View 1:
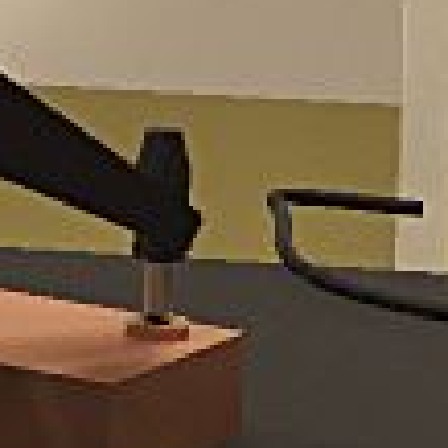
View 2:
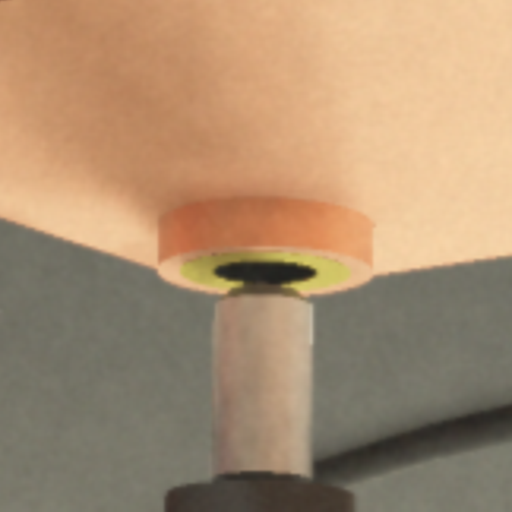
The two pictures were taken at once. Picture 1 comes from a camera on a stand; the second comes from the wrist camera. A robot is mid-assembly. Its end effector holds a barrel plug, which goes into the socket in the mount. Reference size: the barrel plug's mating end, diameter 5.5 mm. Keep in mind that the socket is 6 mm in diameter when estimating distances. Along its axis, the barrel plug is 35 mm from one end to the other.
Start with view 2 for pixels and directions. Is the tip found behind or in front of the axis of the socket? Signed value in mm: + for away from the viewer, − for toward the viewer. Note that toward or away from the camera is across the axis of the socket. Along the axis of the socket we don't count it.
0.0
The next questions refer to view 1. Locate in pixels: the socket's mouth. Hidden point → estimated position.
[157, 320]
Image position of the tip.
[157, 315]
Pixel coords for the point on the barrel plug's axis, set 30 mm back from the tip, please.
[163, 154]
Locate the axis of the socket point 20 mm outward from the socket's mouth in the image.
[161, 213]
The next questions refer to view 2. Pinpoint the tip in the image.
[263, 291]
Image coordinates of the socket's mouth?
[265, 271]
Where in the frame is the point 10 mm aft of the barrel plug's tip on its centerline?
[260, 476]
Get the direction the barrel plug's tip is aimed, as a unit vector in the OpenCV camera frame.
[0.01, -0.89, 0.46]
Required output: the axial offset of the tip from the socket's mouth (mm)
1.1 mm
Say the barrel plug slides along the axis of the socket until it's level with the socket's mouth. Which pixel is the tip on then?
[263, 271]
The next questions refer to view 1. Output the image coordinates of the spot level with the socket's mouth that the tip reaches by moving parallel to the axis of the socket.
[157, 320]
